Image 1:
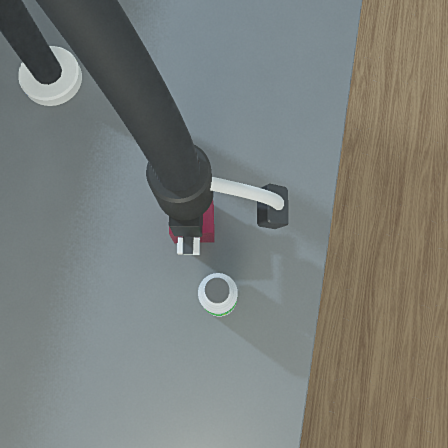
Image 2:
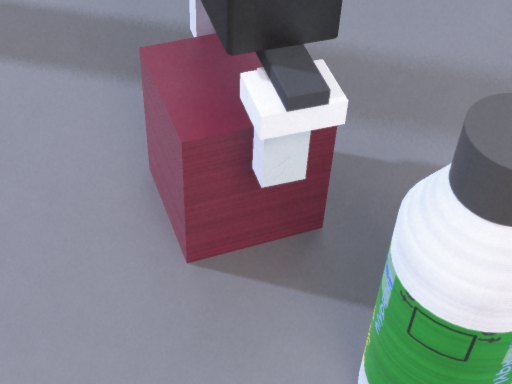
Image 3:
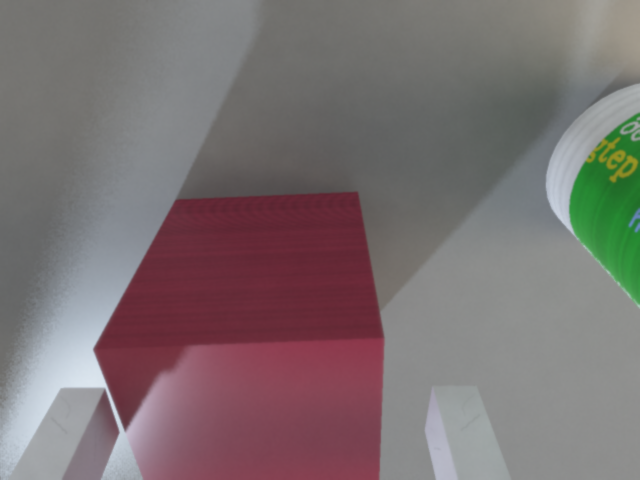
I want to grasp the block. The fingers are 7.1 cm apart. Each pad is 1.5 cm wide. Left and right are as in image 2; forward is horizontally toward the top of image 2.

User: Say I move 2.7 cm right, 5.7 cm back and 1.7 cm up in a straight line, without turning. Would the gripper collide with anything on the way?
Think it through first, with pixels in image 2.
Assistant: Path of the gripper's tip: (242, 98) to (332, 181)
Height above the table: 5.4 cm to 7.1 cm
After 0.6 cm, a finger hits the block at (239, 29).
Answer: Yes.
